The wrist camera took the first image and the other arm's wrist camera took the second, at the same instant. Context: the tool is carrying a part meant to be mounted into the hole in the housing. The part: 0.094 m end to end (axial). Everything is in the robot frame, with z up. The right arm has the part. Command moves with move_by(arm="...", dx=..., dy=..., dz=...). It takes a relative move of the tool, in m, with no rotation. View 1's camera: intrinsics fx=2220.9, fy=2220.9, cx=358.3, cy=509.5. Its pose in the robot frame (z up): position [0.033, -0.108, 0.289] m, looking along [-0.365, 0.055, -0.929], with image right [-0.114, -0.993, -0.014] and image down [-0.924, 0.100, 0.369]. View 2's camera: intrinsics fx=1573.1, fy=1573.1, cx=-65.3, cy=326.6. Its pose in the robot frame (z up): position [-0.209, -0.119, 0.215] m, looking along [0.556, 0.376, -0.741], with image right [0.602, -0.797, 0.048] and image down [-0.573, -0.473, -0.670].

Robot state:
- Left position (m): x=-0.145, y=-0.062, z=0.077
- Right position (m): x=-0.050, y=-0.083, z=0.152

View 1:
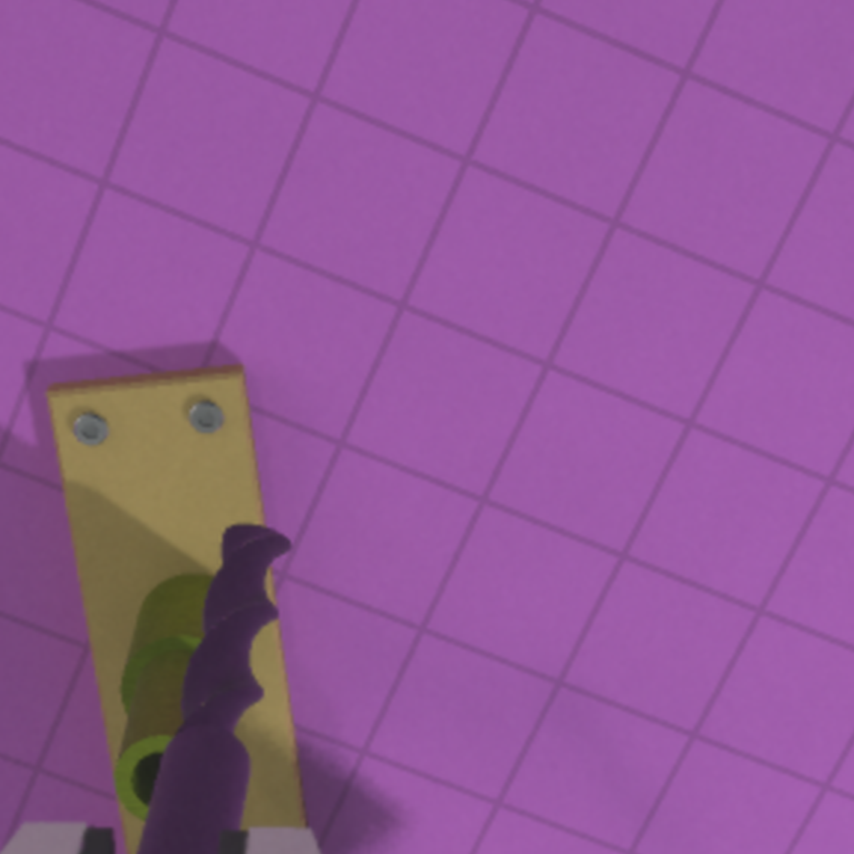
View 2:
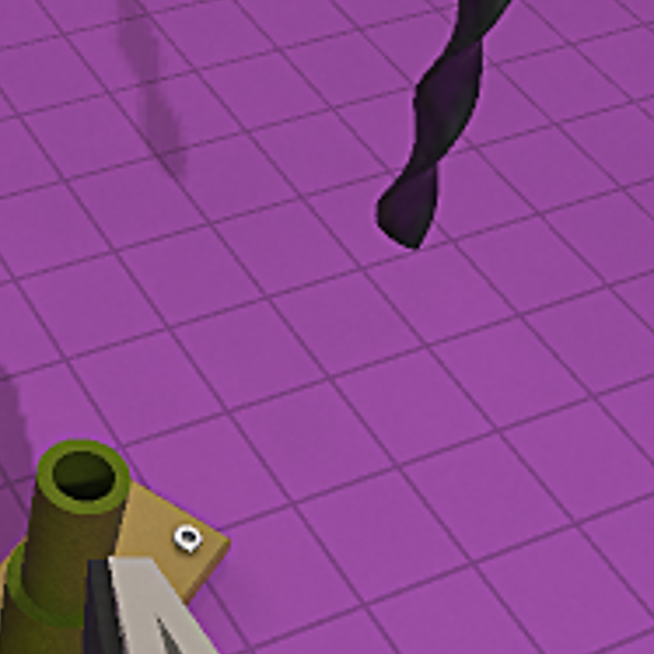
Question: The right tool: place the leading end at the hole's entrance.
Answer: move_by(arm="right", dx=-0.041, dy=0.018, dz=-0.025)
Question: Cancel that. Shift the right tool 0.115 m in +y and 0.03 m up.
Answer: move_by(arm="right", dx=0.000, dy=0.115, dz=0.030)
